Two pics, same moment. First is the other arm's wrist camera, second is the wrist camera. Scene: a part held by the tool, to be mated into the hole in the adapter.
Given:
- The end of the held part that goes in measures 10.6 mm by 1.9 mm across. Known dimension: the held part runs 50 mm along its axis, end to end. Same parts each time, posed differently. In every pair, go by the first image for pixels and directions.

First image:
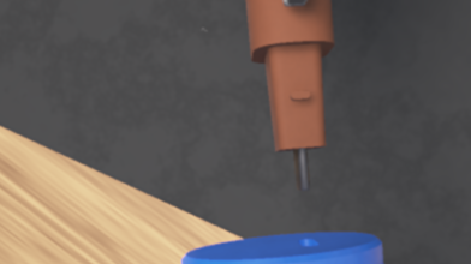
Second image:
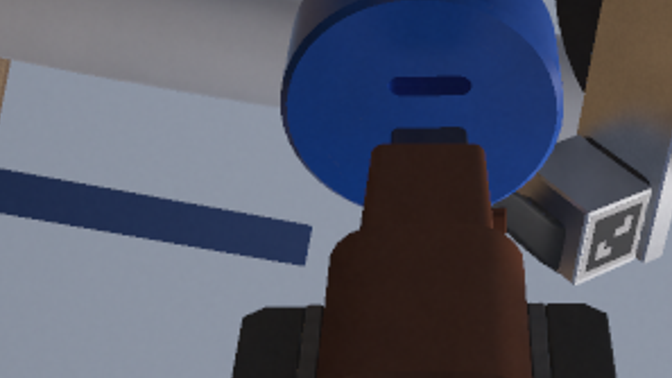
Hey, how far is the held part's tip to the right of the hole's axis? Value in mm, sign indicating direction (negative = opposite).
0
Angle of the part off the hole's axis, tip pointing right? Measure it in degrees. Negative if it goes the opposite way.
0

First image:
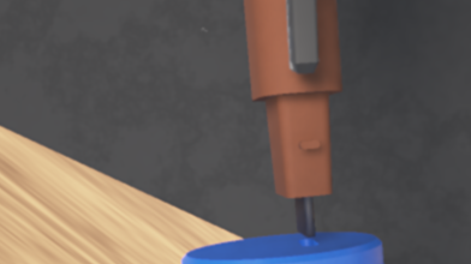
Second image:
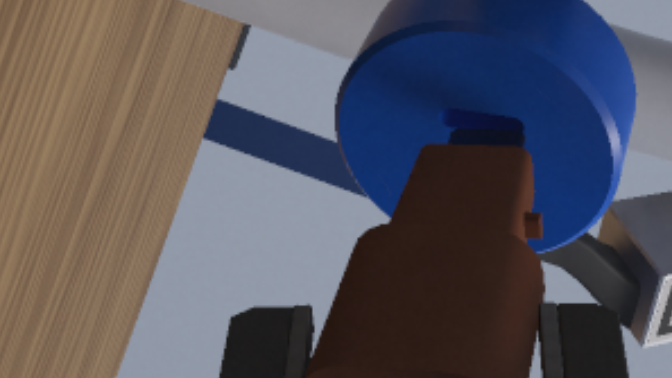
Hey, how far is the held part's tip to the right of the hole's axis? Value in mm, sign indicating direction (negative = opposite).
0
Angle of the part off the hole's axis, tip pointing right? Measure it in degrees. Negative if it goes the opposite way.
-1

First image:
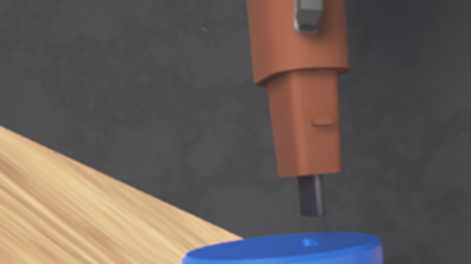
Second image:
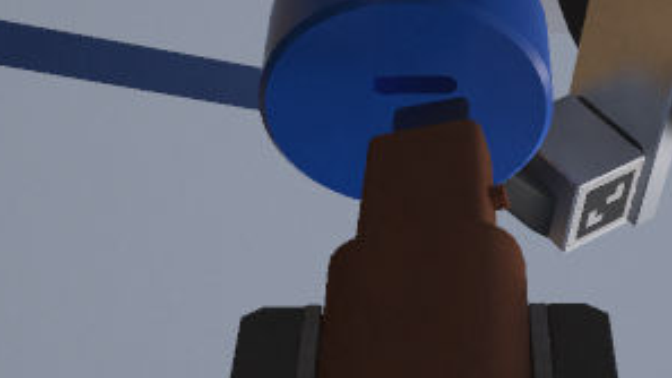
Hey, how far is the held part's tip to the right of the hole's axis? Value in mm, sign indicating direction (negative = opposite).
1
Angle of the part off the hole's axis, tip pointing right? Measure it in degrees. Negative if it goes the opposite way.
0
